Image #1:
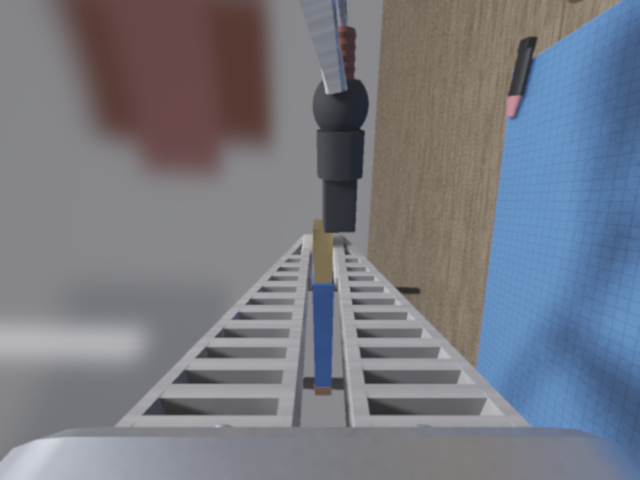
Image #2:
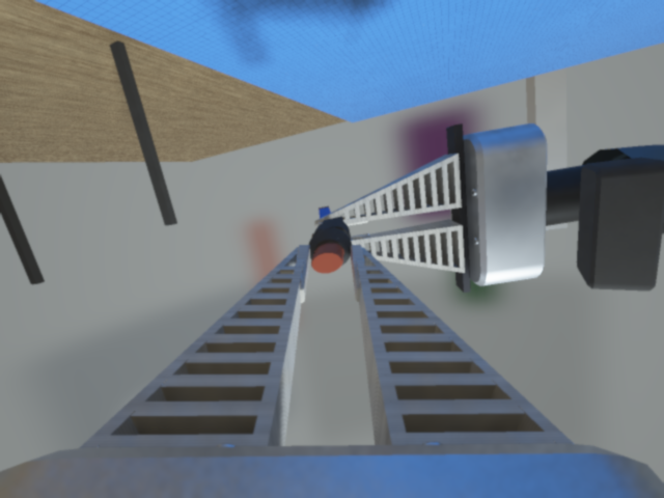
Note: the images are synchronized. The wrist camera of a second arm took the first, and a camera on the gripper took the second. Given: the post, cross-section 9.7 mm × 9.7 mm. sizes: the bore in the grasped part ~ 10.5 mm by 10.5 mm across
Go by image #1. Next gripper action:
Tilt the grasped part's tail end 7° closer to the camera, pivoting on its leading end. Turn it 3° clockwise, as seen from its tail end. Shift the grasped part 7.4 mm left and 4.3 mm farther from the camera. Then push it straight on.
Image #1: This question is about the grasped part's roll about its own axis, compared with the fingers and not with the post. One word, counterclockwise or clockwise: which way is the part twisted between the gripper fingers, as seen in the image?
counterclockwise
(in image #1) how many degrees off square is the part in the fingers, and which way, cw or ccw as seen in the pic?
13° ccw
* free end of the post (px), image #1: (323, 224)
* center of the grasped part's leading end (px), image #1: (338, 226)
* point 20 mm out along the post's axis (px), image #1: (323, 185)
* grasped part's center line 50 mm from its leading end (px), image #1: (340, 111)
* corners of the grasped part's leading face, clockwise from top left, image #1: (322, 221), (351, 221), (355, 232), (324, 233)
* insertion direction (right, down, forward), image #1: [0.00, 0.85, 0.53]
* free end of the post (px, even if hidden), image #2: (330, 238)
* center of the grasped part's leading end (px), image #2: (334, 227)
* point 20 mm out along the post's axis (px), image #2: (331, 245)
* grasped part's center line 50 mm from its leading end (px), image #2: (330, 247)
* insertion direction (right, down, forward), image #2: [-0.07, -0.26, 0.96]
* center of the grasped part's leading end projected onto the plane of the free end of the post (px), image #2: (334, 227)
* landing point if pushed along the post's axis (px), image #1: (338, 228)
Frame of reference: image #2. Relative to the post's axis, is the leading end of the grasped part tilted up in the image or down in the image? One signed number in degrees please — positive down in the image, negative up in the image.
-1
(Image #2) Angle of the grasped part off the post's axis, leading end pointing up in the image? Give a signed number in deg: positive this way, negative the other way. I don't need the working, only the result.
+1
